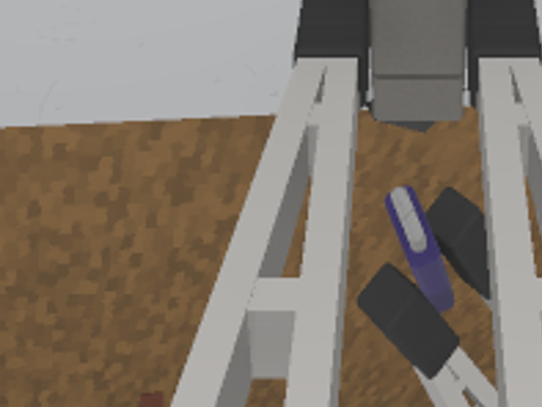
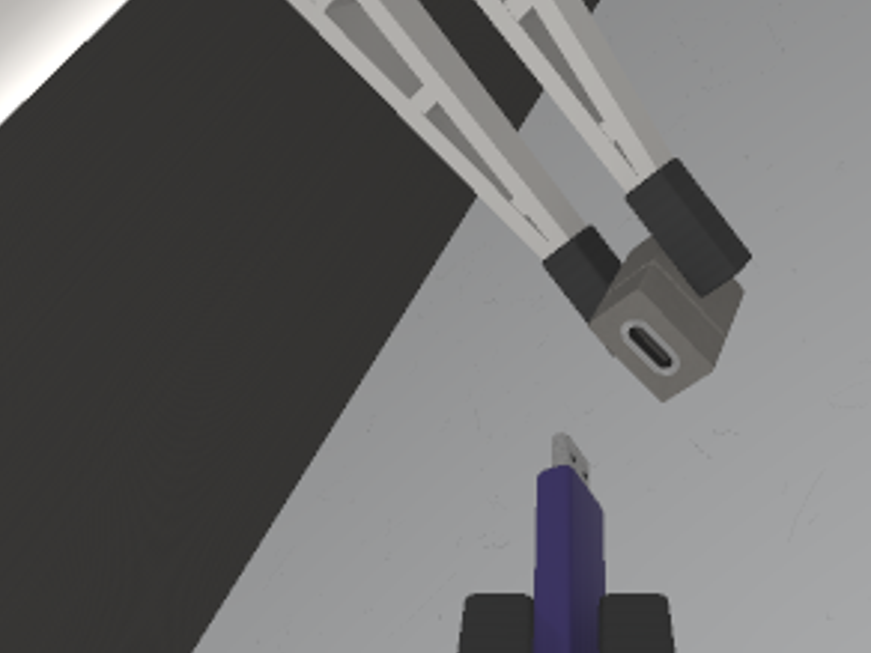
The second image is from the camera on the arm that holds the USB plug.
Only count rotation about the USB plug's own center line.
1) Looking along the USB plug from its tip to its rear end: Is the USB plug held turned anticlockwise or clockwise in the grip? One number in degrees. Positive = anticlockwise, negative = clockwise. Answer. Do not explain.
-25
